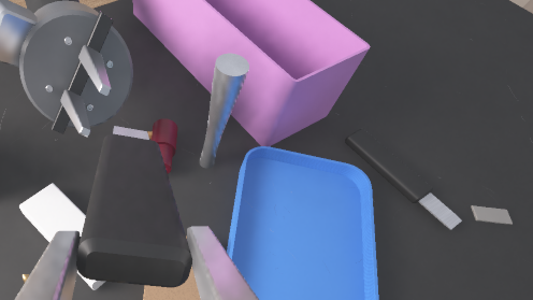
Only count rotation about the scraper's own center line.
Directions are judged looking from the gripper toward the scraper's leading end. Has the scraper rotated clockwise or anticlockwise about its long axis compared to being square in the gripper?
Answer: clockwise
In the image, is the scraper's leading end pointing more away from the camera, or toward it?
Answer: away
